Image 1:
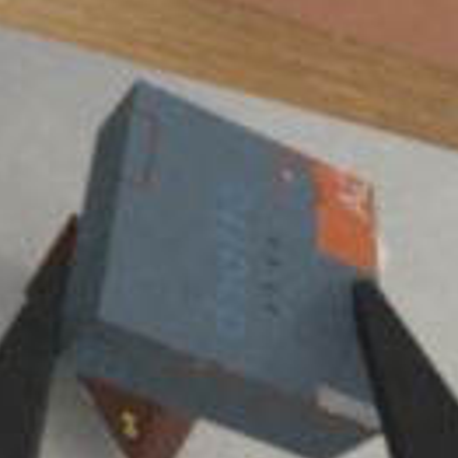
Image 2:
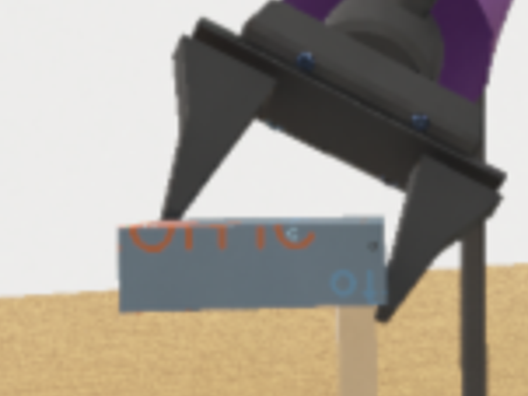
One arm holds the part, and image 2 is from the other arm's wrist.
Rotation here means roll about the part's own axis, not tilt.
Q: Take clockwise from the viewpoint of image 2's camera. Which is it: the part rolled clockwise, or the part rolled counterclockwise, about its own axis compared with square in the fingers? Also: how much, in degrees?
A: 27 degrees counterclockwise

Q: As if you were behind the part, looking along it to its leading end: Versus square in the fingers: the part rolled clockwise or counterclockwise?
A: clockwise

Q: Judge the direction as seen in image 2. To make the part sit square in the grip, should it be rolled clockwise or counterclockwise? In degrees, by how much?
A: 27 degrees clockwise

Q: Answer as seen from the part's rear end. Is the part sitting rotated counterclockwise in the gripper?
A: no
